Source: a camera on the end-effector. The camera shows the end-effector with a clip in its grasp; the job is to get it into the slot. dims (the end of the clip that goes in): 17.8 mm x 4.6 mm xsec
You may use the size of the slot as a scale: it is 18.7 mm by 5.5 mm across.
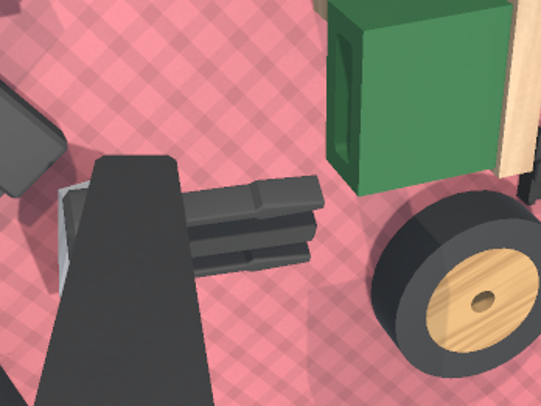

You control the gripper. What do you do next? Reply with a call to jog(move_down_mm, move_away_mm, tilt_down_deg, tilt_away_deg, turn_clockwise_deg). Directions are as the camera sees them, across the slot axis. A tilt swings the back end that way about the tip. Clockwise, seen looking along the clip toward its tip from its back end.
jog(-15.6, 0.1, 4, -5, -26)
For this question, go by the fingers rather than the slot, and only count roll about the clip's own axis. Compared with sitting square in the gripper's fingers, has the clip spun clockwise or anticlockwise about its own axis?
Clockwise
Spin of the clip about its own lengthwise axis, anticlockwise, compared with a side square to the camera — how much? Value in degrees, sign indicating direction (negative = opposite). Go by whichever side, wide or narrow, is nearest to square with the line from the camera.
30.8
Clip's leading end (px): (312, 219)
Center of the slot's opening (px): (343, 99)
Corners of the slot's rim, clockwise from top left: (336, 30), (352, 45), (349, 166), (334, 149)
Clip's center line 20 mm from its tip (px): (172, 239)
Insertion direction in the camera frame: [0.95, -0.21, 0.21]
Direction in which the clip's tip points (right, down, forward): [0.98, -0.14, 0.13]
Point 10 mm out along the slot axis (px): (276, 112)
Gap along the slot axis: 7.8 mm
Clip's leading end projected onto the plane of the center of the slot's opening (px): (364, 208)
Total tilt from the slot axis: 6.5 degrees
